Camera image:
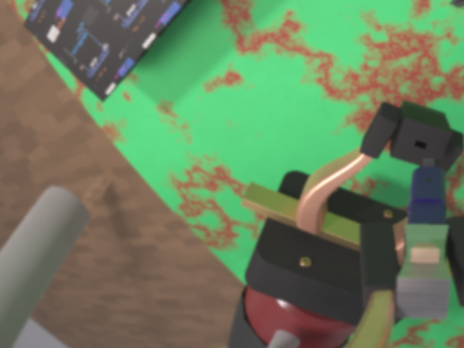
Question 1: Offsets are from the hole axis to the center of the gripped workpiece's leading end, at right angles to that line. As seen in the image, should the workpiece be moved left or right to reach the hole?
Left
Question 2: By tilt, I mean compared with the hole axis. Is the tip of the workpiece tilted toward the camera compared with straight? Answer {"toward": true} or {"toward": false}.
{"toward": false}
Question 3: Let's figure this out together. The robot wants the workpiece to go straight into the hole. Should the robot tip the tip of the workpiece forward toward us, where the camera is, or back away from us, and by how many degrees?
Forward toward us, 3 degrees.
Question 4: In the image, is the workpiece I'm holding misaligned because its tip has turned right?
Yes
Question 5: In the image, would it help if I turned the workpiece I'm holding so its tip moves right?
No
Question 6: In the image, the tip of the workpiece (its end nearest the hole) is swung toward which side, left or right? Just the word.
right
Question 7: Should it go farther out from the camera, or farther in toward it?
Farther in toward the camera, 4 mm.
